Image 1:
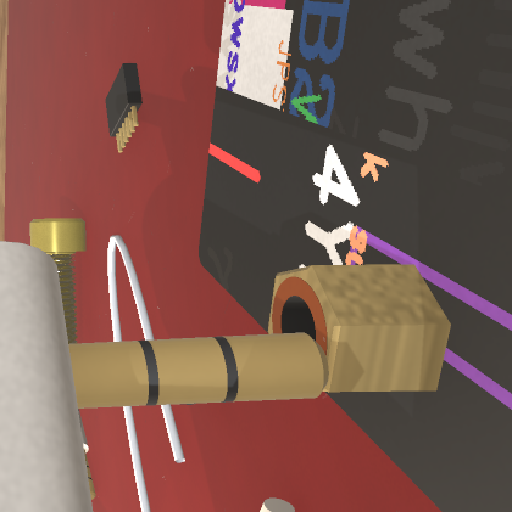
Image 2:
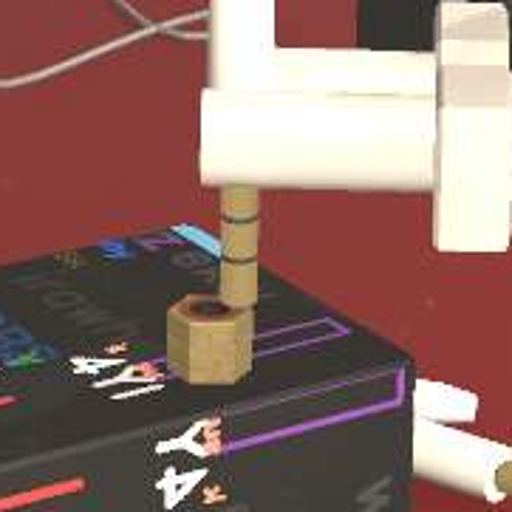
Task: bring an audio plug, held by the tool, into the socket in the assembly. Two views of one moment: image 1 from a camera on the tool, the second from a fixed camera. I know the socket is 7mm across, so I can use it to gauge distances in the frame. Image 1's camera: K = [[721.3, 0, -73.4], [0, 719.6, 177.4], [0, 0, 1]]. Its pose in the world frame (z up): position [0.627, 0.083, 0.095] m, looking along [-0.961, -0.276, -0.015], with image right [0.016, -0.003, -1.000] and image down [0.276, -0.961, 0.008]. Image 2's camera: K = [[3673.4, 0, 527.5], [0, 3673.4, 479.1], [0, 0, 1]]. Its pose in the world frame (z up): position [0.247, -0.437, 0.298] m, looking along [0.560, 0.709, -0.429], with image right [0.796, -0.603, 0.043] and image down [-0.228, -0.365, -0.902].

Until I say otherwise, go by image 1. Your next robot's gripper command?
Tilt the audio plug's tail end 2.1 degrees toward the top of the picture and 3.9 degrees toward the viewer, pivoting on its tip. Move the audio plug 3.6 mm toward the top of the picture and 3.5 mm away from the viewer. Then guide it straight in.

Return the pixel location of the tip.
(317, 364)

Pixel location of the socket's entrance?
(298, 328)

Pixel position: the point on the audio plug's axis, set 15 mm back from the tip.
(165, 371)

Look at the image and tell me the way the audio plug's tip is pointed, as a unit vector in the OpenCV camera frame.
[1.00, -0.06, -0.04]

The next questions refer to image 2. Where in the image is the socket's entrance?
(210, 308)

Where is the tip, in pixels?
(238, 303)

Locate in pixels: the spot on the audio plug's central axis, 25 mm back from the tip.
(239, 170)

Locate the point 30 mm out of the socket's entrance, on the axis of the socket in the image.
(211, 141)

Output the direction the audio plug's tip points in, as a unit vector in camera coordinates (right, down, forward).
[-0.05, 0.87, 0.50]

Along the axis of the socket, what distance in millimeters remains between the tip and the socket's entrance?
0.3 mm

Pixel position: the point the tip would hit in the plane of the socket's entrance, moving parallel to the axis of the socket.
(238, 305)

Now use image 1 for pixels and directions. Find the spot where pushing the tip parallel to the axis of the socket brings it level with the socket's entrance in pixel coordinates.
(320, 364)

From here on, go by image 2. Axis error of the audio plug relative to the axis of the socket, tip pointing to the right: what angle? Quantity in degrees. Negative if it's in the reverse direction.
0.0
